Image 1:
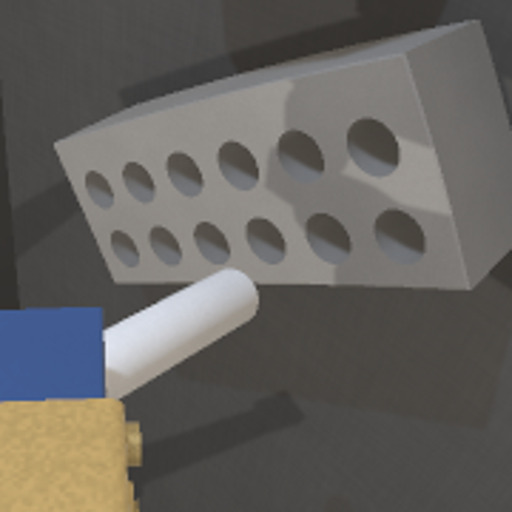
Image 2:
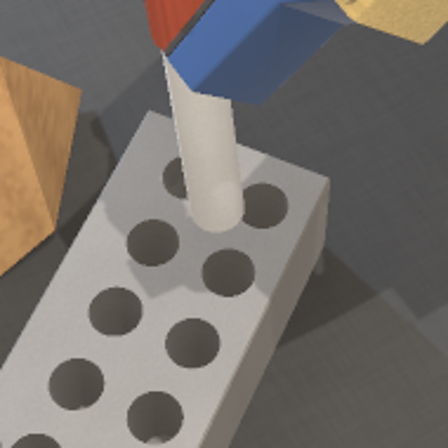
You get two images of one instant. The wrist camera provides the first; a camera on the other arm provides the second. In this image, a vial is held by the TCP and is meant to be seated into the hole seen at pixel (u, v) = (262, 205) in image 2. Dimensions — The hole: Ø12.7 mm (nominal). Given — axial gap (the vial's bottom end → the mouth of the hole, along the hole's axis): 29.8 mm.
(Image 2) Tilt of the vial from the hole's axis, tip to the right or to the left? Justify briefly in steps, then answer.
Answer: Tip at [218, 213]
50 mm back along its center line: [191, 39]
If it were straight, that would be at [210, 78]
The difference has a component of 19.2 px to the left
At about 5.47 px/mm, that's 19.2 / 5.47 = 3.5 mm
Its rear end leans asin(3.5 / 50) = 4° that way, so its tip points to the right
Final answer: Right
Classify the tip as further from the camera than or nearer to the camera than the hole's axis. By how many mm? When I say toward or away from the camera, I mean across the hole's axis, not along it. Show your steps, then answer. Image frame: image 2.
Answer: Image 2: tip at [218, 213], hole at [262, 205]
Image 1: tip at [237, 294], hole at [399, 237]
Let g be the gap along the axis, d the offset away from image 2's camera, and s the offset to the right in image 2
s ≈ -10.1 mm
In image 2 it looks -1.7 mm out along the axis: 0.49 g + 0.87 d + 0.03 s = -1.7
In image 1 it looks 32.8 mm out along the axis: 0.65 g - 0.76 d + 0.06 s = 32.8
Solving: g = 29.9 mm, d = -18.4 mm
Final answer: Nearer, 18.4 mm
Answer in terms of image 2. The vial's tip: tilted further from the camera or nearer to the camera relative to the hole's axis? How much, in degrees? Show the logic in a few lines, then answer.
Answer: If it were straight, the vial would be seen about 29° from end-on
It's seen about 41° from end-on
Its rear end leans 41 - 29 = 12° further from the camera, so its tip points nearer to the camera
Final answer: Nearer, 12°
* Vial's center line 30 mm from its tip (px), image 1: [138, 349]
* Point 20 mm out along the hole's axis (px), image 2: [262, 162]
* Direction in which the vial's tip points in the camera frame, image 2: [0.08, 0.61, 0.79]
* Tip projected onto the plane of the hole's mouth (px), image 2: [221, 275]
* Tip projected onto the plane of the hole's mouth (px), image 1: [321, 234]
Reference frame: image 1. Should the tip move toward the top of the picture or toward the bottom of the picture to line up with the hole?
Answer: Down
